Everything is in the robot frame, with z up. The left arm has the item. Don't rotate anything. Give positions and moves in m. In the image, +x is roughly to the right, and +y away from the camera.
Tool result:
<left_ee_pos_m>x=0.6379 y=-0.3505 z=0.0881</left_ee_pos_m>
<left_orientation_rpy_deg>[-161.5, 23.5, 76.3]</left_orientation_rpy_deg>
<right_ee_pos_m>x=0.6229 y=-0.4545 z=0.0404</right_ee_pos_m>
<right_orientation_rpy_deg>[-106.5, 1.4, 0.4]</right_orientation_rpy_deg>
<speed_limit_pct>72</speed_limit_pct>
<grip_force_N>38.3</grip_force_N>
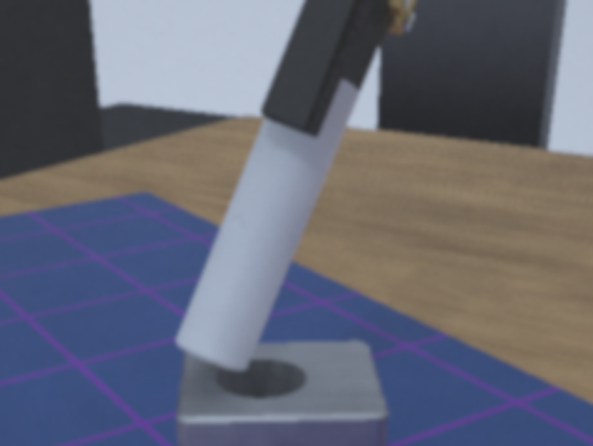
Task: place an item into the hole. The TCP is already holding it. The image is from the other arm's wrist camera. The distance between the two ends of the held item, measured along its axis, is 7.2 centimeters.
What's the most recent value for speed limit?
72%
